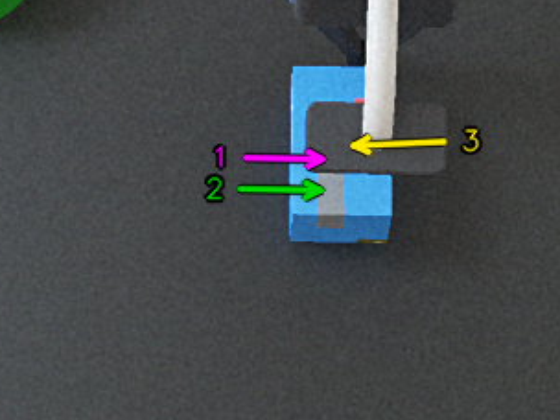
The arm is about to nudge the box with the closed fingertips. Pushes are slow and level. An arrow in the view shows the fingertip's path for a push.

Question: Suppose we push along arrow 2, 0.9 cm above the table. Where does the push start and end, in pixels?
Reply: From (240, 188) to (320, 190)

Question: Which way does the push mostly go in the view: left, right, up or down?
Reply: right

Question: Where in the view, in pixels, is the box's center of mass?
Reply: (339, 154)

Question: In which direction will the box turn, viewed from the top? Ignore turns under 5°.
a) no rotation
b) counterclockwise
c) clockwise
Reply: b
